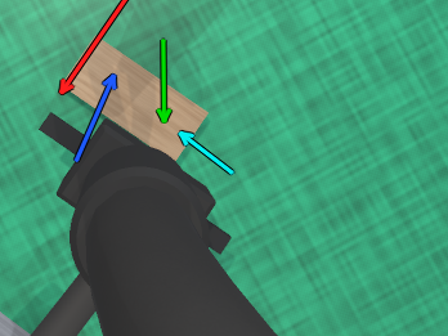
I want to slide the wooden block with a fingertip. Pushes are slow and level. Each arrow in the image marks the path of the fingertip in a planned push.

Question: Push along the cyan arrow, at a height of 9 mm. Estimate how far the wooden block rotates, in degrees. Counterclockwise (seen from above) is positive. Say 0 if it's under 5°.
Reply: 0
